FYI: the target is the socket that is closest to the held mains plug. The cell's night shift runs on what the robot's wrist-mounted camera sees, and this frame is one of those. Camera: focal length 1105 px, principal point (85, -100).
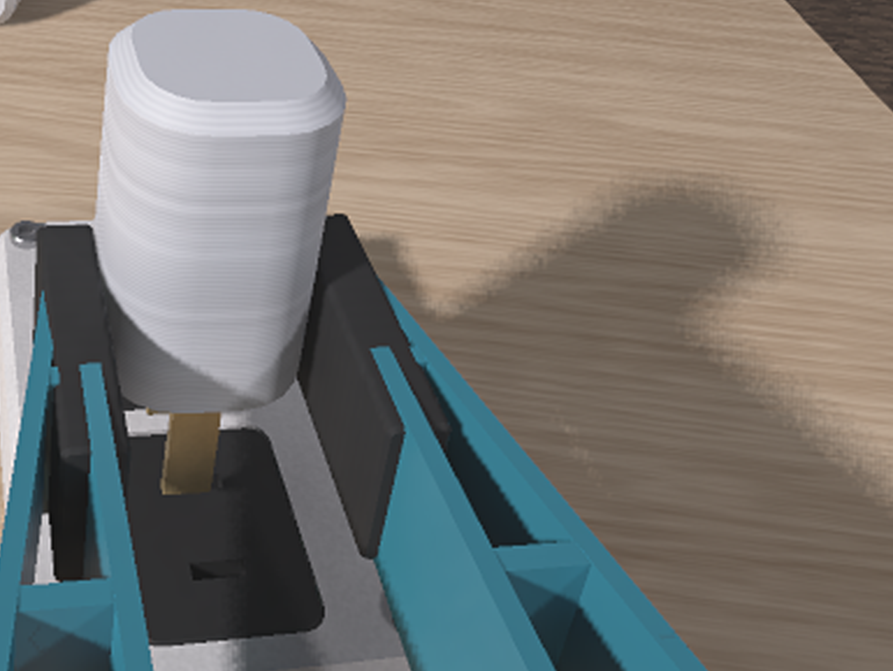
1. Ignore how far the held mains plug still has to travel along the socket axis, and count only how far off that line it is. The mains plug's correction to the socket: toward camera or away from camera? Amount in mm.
Toward camera, 5.2 mm.
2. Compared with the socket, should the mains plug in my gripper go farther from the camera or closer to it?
It should go closer to the camera.
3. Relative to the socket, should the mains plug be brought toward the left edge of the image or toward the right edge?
It should be brought toward the right edge.
